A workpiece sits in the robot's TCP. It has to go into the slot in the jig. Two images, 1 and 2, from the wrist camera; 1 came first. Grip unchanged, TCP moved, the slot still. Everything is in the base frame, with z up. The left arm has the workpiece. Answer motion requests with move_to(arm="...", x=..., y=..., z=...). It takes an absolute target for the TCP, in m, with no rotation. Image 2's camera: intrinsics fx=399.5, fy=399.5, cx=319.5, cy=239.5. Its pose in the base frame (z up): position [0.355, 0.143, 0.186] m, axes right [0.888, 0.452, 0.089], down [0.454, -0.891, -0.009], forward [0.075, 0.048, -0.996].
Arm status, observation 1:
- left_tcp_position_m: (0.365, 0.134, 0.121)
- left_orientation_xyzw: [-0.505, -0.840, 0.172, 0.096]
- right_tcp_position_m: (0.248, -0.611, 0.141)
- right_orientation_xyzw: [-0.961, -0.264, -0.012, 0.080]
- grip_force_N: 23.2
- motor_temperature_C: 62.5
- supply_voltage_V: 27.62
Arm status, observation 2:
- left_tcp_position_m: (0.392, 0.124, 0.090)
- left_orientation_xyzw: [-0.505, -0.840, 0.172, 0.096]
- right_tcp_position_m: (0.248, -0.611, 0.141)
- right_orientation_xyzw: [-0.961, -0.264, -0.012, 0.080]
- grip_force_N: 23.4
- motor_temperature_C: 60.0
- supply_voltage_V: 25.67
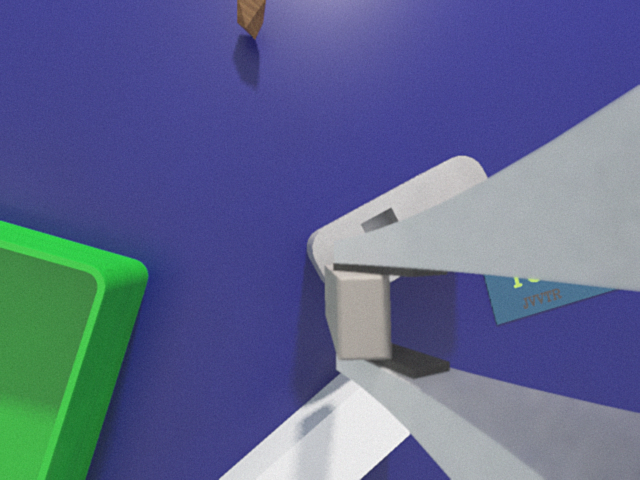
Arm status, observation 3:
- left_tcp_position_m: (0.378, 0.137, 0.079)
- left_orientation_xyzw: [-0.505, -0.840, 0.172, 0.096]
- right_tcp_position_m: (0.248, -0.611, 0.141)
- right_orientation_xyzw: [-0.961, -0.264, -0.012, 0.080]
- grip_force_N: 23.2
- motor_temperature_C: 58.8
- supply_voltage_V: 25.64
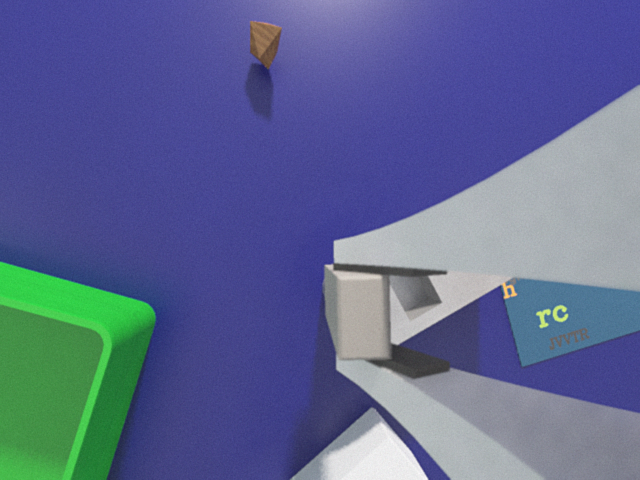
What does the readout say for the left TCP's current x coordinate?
0.378
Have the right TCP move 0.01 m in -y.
move_to(arm="right", x=0.248, y=-0.621, z=0.141)
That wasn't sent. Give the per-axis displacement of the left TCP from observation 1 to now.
(0.013, 0.003, -0.042)
